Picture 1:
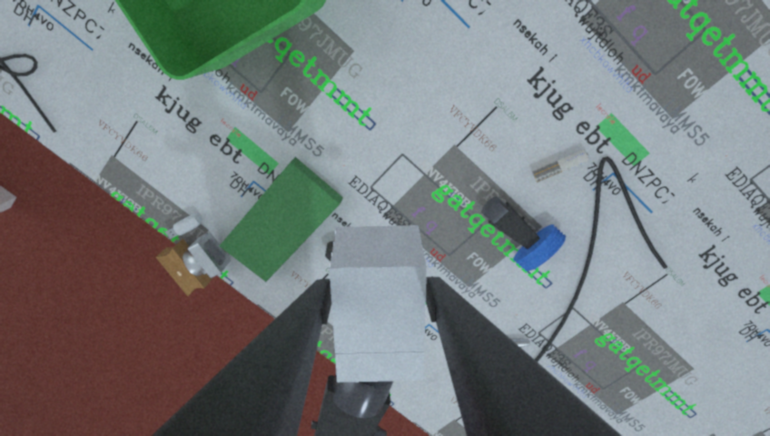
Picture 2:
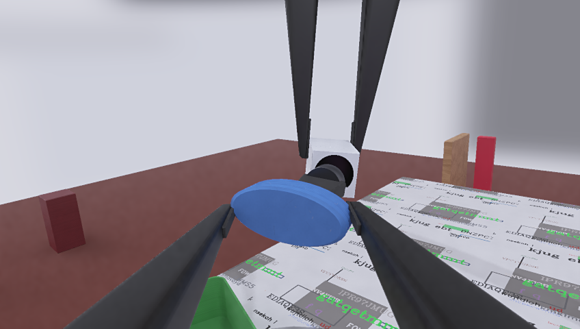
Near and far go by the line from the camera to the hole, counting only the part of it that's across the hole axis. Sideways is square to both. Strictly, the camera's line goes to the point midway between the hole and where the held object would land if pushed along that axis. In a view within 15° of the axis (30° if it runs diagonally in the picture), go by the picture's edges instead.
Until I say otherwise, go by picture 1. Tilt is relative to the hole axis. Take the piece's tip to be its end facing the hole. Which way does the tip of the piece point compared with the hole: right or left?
Right
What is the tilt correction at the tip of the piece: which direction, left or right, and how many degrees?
Left, 20°
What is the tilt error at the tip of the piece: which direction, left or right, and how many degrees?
Right, 20°
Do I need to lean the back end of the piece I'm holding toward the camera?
No.
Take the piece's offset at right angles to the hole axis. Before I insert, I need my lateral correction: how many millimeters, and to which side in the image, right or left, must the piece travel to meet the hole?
4.0 mm, right
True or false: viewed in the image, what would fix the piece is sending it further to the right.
True
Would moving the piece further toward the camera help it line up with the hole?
Yes
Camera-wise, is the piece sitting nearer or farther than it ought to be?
farther
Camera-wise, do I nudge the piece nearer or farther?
nearer
